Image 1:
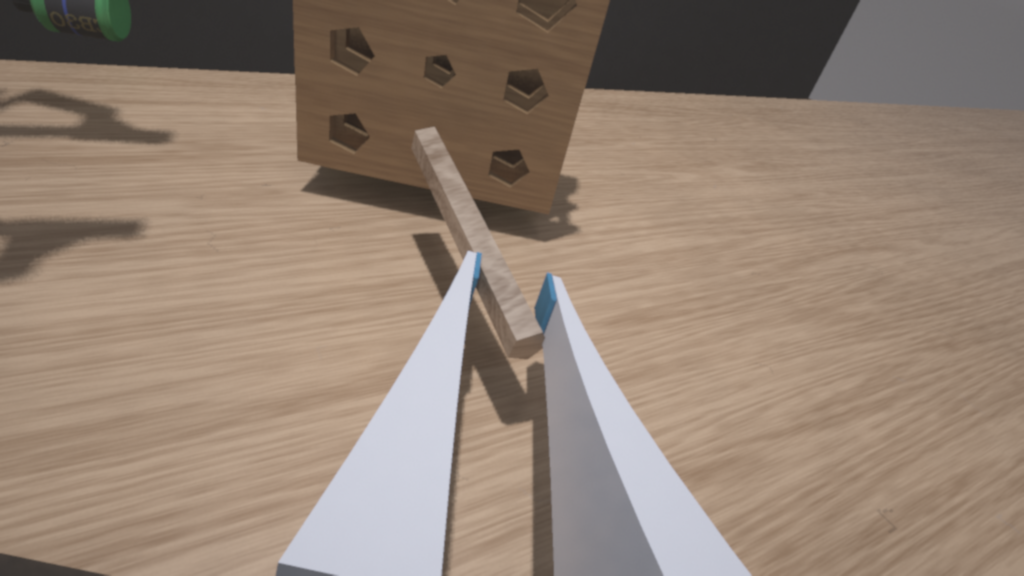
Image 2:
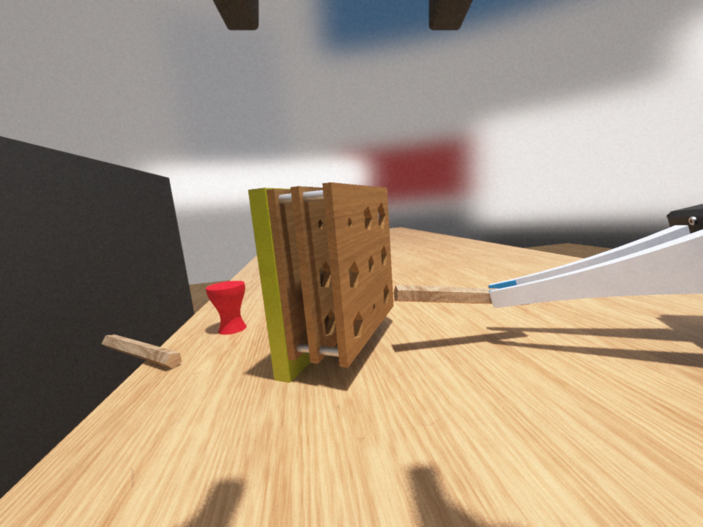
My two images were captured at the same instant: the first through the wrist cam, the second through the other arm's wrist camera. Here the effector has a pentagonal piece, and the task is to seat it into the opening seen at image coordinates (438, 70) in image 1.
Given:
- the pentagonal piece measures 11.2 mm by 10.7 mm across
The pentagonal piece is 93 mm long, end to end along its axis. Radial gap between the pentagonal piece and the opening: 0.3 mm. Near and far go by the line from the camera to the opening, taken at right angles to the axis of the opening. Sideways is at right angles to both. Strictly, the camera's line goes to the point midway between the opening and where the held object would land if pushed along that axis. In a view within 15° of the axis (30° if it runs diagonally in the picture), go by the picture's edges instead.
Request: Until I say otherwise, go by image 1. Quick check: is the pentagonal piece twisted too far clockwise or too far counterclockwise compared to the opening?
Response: clockwise
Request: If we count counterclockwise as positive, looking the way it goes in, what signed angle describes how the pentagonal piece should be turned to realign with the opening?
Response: 5°
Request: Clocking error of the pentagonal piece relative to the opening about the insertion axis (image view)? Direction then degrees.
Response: CW 5 deg
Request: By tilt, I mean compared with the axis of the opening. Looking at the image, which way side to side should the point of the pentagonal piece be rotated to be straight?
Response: Right
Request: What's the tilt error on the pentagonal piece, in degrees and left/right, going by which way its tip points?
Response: 29° left
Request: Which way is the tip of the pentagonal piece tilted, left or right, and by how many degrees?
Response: Left, 29 degrees
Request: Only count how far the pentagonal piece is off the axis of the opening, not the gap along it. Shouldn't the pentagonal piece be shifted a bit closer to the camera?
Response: Yes
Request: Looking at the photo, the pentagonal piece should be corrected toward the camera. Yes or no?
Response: Yes
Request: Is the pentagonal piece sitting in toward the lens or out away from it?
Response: out
